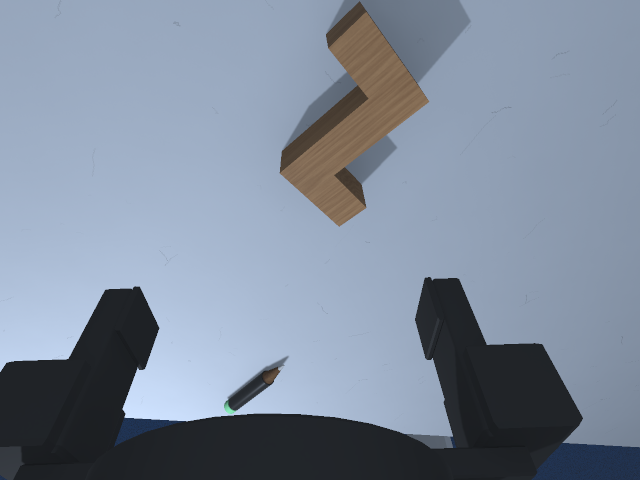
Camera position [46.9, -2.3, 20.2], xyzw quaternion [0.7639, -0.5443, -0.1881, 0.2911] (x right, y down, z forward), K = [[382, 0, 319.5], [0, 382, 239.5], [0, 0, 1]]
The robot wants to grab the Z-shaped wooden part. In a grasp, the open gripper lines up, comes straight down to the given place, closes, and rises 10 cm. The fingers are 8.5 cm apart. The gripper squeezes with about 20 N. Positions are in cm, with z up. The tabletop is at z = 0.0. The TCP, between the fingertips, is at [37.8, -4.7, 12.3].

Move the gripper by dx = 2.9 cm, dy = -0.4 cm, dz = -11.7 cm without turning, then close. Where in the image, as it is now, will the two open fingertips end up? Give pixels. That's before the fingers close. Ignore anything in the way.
[233, 92] and [401, 88]

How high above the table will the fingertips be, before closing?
0.6 cm

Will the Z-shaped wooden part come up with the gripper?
No.

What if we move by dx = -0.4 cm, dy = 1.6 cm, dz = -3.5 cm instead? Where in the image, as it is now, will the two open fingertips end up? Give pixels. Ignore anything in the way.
[134, 232] and [357, 226]

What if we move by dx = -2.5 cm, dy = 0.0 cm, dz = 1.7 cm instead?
[128, 397] and [392, 388]
